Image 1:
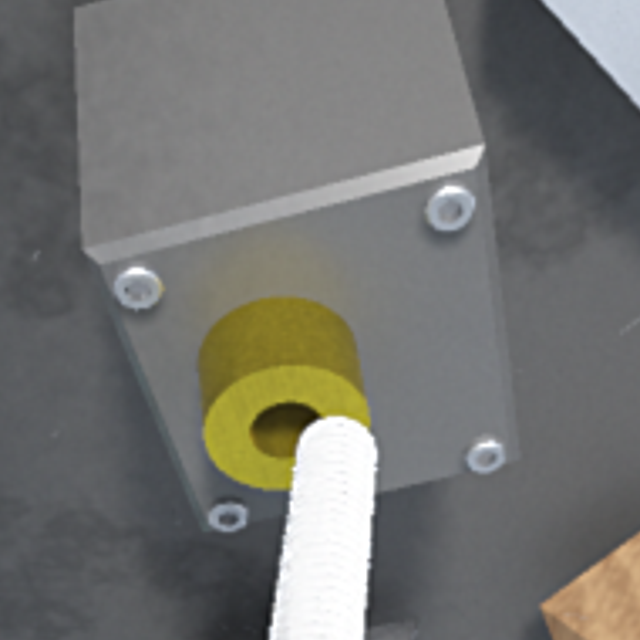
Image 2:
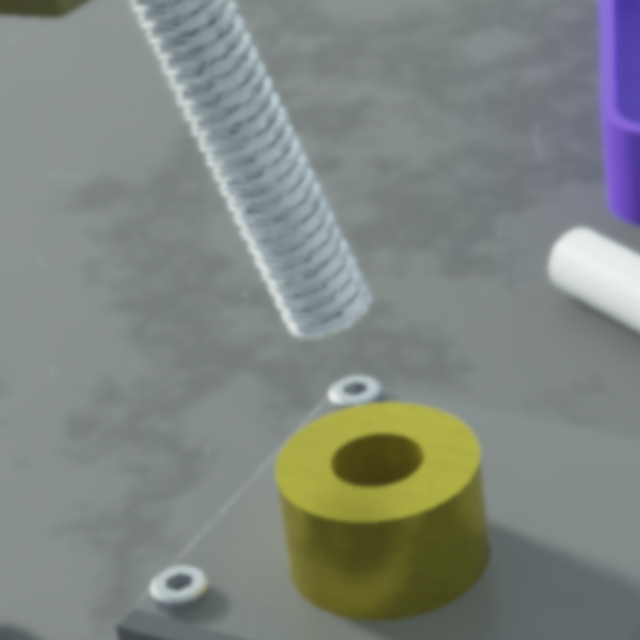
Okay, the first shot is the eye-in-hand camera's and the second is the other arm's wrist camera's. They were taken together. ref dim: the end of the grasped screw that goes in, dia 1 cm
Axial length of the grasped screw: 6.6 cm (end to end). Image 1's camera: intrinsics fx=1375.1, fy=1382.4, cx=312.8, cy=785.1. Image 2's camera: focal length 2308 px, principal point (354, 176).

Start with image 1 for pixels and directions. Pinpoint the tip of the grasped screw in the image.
(337, 450)

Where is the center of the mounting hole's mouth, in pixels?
(287, 430)

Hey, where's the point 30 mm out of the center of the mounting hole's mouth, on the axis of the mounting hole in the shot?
(311, 606)

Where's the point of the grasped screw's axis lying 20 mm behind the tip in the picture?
(326, 549)

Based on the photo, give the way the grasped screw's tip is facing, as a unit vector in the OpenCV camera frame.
[0.07, -0.73, 0.68]

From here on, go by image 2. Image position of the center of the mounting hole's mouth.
(377, 459)

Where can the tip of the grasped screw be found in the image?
(331, 314)

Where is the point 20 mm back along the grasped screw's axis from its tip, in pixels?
(260, 165)

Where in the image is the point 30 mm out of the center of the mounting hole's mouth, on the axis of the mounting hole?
(346, 220)

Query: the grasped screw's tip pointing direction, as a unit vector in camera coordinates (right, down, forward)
[0.38, 0.82, 0.43]

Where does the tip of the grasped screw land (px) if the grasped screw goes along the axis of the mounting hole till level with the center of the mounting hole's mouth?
(344, 413)

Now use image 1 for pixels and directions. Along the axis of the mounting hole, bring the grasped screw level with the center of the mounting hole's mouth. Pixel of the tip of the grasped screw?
(325, 376)

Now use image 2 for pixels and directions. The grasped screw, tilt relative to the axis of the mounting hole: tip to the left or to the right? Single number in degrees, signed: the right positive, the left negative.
+15.7

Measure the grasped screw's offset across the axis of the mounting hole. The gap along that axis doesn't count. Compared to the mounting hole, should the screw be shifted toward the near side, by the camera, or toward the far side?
Toward the near side, 10 mm.

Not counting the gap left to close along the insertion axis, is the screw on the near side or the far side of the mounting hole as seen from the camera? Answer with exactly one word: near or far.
far

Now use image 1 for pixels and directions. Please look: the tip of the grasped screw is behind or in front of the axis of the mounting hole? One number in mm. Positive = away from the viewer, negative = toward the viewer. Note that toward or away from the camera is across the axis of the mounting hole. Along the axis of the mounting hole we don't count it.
-8

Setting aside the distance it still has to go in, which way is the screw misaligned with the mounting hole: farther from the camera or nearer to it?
Nearer
